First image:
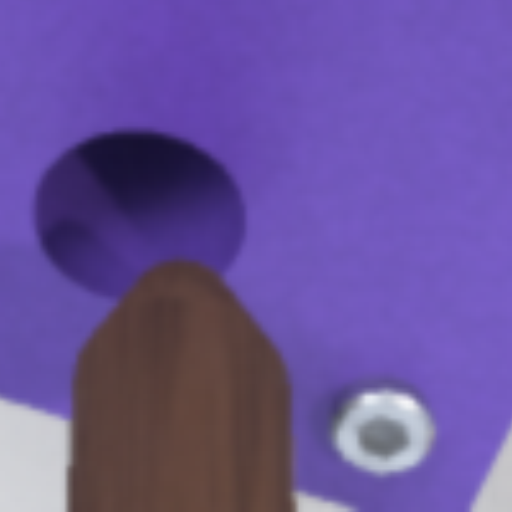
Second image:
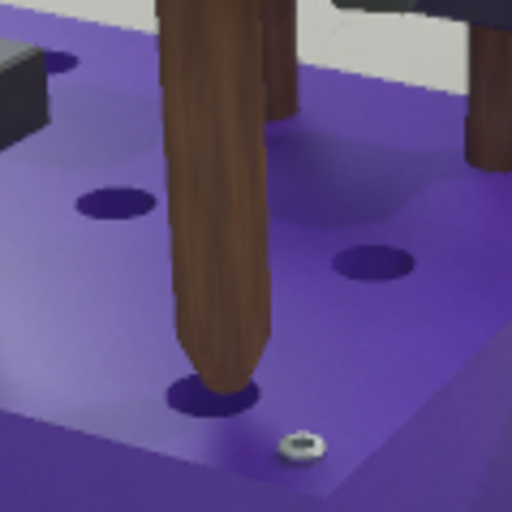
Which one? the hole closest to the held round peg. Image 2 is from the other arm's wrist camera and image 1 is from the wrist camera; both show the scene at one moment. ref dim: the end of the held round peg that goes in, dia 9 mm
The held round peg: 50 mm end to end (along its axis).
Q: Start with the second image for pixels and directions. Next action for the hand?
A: Shift the held round peg 1 mm left and 2 mm farther from the camera. Then push it straight in.
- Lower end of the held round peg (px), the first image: (182, 299)
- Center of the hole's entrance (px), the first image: (139, 218)
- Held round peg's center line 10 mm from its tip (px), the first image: (180, 468)
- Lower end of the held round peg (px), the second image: (226, 382)
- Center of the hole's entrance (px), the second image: (213, 394)
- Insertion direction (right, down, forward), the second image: [-0.03, 0.84, 0.54]
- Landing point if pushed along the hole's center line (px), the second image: (227, 406)
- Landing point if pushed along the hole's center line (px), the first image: (182, 259)
